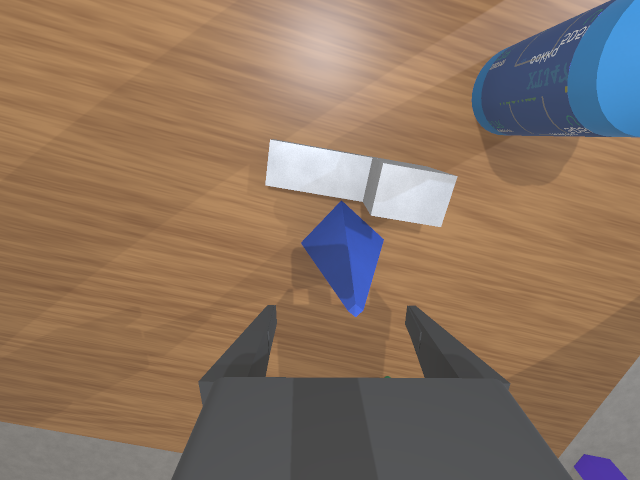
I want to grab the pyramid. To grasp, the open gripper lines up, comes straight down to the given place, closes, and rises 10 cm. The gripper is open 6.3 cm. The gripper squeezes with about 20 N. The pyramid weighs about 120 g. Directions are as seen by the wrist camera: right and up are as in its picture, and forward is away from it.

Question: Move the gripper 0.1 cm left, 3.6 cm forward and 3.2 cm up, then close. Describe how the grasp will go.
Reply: The fingers miss it, and close on air.
